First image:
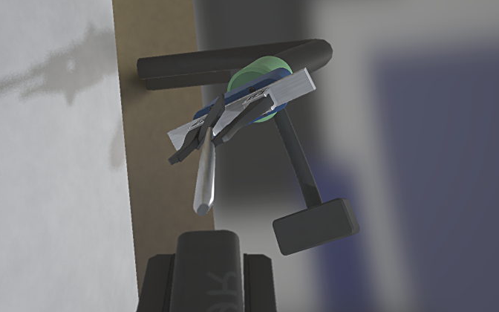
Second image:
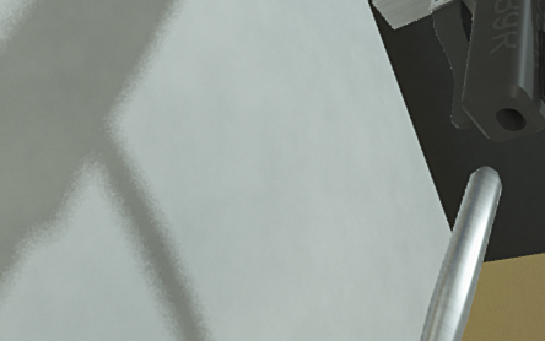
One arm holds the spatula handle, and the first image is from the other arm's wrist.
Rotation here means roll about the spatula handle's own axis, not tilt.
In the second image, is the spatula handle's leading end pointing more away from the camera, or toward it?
away

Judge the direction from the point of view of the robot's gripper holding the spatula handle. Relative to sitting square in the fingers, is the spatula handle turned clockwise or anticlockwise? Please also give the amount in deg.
28° clockwise
